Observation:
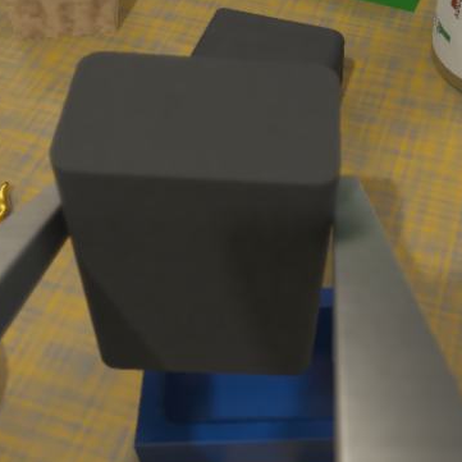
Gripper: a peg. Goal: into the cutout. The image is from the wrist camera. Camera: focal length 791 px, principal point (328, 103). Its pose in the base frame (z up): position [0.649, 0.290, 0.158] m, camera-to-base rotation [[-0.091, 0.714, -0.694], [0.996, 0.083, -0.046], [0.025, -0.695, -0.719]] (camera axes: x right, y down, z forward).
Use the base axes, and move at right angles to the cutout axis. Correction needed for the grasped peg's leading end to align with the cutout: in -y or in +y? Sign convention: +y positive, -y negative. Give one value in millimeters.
10
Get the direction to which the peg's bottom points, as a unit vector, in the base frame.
[0.01, -0.06, -1.00]
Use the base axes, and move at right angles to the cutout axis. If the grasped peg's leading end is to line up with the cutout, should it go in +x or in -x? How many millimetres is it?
2 mm +x
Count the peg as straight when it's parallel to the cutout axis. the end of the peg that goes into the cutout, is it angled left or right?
left
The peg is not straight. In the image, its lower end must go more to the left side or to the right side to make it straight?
right
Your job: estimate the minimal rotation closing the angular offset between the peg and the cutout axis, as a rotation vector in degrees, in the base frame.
[4, 0, 0]
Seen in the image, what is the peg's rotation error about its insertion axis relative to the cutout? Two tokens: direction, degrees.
clockwise 2.5
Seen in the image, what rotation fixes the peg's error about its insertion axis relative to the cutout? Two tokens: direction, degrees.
anticlockwise 2.5
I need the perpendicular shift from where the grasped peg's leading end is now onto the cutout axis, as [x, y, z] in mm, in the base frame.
[1.6, 9.6, 0.0]
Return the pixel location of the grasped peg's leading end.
(211, 315)
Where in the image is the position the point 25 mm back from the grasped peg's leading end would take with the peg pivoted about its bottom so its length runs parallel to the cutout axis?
(198, 236)
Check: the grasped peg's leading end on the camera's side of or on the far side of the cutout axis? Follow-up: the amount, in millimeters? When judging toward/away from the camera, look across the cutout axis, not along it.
4 mm to the far side
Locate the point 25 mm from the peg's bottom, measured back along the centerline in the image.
(208, 236)
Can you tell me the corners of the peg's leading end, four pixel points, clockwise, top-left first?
(120, 258), (312, 267), (311, 377), (96, 368)
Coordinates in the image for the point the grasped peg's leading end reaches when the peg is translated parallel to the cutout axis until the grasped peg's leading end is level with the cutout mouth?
(216, 346)
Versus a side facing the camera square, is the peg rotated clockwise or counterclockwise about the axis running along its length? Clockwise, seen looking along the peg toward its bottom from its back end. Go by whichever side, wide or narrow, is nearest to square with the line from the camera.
clockwise
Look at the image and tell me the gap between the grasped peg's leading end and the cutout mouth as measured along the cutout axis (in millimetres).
12
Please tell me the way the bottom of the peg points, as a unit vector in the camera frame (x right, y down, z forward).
[-0.09, 0.69, 0.71]
